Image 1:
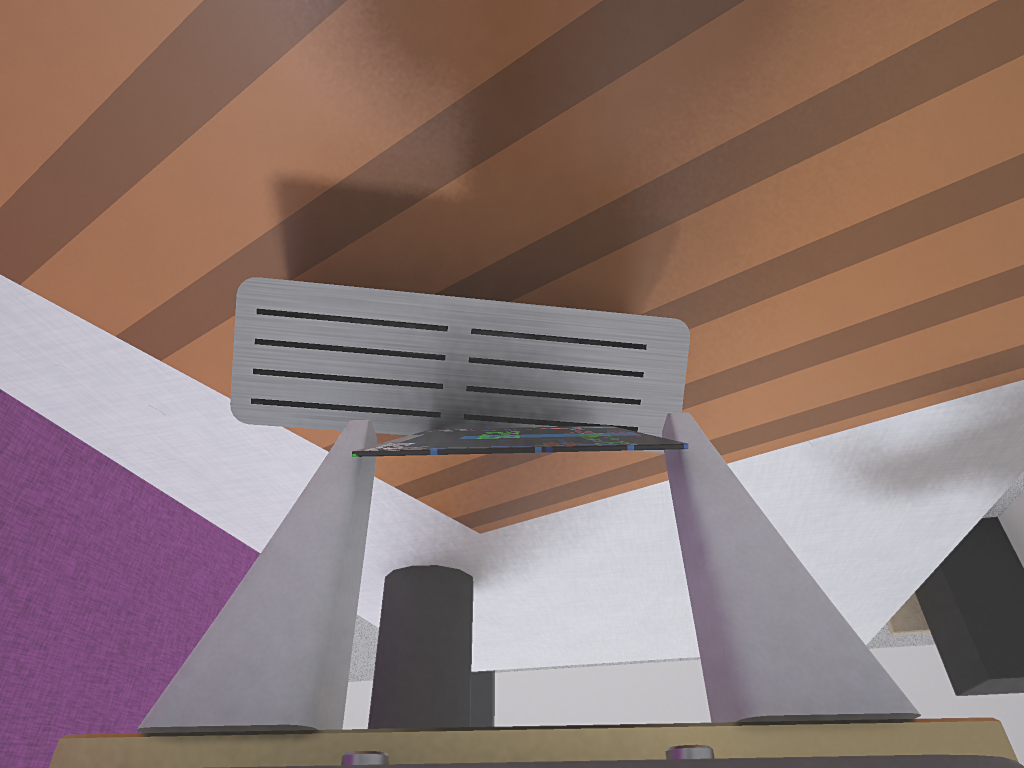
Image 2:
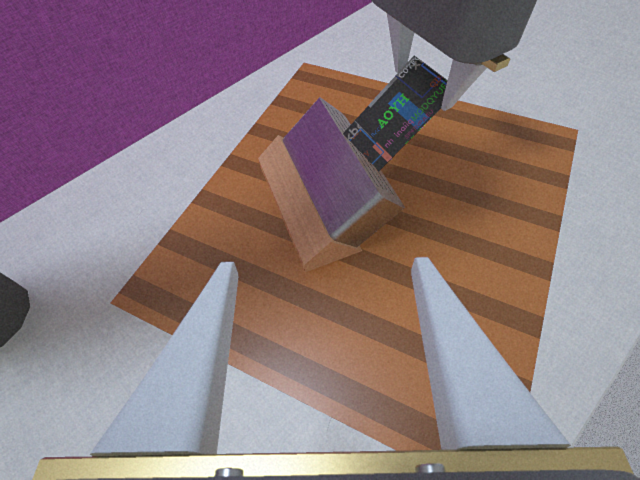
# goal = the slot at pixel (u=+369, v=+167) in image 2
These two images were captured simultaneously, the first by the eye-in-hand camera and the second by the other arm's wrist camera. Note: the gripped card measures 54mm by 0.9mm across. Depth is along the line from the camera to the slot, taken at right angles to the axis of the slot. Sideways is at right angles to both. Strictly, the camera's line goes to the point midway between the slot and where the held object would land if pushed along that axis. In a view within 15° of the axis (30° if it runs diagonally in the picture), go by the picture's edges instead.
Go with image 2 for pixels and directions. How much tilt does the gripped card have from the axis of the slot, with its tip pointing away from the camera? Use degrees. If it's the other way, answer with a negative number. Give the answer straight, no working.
-10
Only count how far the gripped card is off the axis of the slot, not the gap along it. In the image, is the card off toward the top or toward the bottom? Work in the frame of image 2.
Top
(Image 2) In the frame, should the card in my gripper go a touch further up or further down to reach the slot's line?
down
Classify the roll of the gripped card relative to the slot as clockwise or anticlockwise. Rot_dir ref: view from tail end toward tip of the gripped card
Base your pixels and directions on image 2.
anticlockwise
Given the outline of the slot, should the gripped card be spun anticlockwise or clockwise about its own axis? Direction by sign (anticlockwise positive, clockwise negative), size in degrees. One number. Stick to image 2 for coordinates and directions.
-6
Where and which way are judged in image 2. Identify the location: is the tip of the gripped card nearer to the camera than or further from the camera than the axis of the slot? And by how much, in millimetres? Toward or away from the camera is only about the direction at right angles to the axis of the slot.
1.6 mm nearer
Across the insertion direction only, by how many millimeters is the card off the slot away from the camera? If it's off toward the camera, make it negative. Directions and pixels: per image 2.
-1.6 mm
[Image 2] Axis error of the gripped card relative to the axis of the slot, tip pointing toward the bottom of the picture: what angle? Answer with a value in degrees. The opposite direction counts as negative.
3
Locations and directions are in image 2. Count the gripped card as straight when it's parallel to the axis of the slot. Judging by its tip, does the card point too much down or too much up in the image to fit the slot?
down
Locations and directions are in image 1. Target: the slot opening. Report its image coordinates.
(555, 395)
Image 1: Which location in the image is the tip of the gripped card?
(519, 429)
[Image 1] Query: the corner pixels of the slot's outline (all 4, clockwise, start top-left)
(468, 385), (638, 399), (638, 404), (468, 391)
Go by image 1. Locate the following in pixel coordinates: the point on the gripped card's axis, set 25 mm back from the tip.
(519, 432)
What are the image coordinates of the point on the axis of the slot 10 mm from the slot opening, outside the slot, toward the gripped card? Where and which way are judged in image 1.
(561, 398)
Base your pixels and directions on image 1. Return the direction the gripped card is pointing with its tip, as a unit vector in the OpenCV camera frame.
[0.01, 0.03, 1.00]
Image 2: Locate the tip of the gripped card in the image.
(360, 151)
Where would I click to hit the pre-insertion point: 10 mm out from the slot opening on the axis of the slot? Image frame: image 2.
(377, 159)
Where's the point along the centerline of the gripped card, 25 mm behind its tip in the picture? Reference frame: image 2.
(381, 129)
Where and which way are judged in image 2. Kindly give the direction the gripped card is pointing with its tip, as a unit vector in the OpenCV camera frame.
[-0.68, 0.68, 0.28]
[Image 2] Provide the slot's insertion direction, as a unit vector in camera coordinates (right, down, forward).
[-0.67, 0.60, 0.43]
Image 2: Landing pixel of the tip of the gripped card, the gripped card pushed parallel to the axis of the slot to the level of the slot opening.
(357, 154)
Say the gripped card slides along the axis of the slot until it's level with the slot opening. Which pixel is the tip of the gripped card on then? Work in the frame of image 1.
(517, 427)
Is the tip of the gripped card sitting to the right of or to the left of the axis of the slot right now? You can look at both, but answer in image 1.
left
